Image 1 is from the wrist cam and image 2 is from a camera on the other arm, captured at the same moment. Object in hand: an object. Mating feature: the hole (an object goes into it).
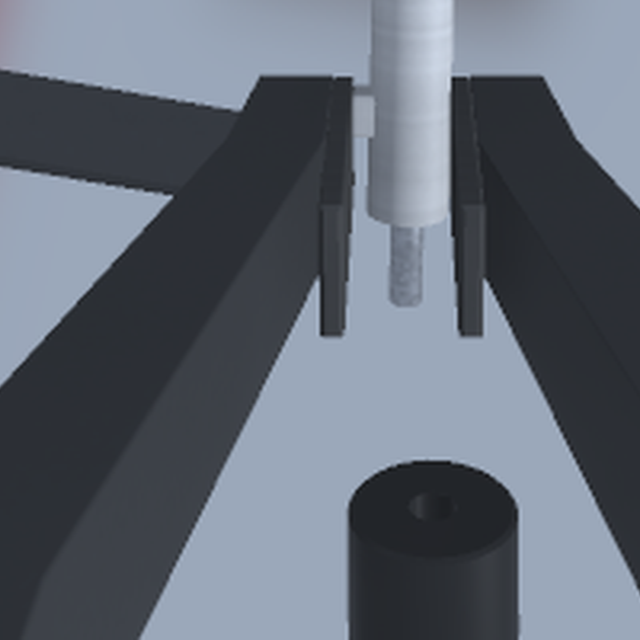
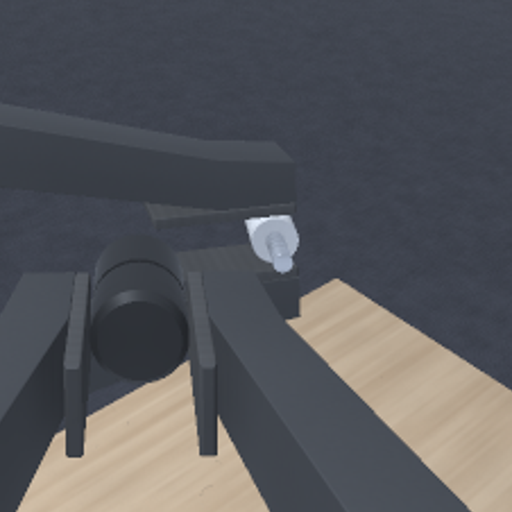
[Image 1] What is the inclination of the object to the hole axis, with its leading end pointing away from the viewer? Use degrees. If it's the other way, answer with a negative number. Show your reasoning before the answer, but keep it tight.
If it were straight, the object would be seen about 66° from end-on
It's seen about 66° from end-on
Its back end leans 66 - 66 = 0°
Answer: 0
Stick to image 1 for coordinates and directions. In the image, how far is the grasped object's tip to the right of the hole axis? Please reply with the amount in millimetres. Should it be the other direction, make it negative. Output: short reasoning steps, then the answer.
Leading end at (405, 300), hole at (432, 506)
Gap along the axis ≈ 6.9 mm
Pushed straight in, it lands at (405, 361)
Its miss has a component of 25.6 px to the left
Scale that way ≈ 9.64 px/mm
Offset = 25.6 / 9.64 = 2.7 mm
Answer: -2.7
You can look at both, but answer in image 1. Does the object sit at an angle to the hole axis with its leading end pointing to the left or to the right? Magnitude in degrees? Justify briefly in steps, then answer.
Leading end at (405, 300)
30 mm back along its center line: (411, 36)
If it were straight, that would be at (403, 36)
The difference has a component of 8.2 px to the right
At about 8.76 px/mm, that's 8.2 / 8.76 = 0.9 mm
Its back end leans asin(0.9 / 30) = 2° that way, so its leading end points to the left
Answer: 2 degrees left
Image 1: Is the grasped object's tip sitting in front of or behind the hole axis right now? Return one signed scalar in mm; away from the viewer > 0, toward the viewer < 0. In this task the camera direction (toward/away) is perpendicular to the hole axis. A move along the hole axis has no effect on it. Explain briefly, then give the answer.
Image 1: leading end at (405, 300), hole at (432, 506)
Image 2: leading end at (283, 263), hole at (138, 275)
Let g be the gap along the axis, d the offset away from image 1's camera, and s the offset to the right in image 1
s ≈ -2.7 mm
In image 1 it looks 19.9 mm out along the axis: 0.86 g + 0.51 d + 0.01 s = 19.9
In image 2 it looks 27.4 mm across the axis (right is positive): 1.0 d - 0.05 s = 27.4
Solving: g = 7.0 mm, d = 27.3 mm
Answer: 27.3
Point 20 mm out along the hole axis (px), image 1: (431, 291)
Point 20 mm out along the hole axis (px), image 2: (137, 232)
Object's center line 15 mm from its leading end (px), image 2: (271, 230)
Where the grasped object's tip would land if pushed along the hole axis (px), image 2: (289, 279)
